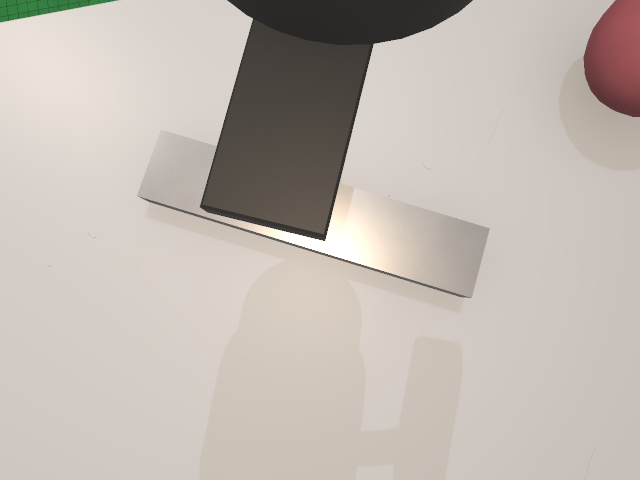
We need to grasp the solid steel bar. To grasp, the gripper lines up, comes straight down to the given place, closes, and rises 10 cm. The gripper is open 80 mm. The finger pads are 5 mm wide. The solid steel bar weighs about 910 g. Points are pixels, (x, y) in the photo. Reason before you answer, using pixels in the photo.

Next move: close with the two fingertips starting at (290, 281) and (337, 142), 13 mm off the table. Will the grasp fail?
Way in: clear.
The fingers overlap it by 4 mm from their tips.
Width at the pads: 37 mm
Once gripped, the pads press on it head-on.
Weight: about 910 g
Center of mass: (313, 214), 2 mm horizontally from the middle of where it's gripped
The pads can hold that.
Answer: No.
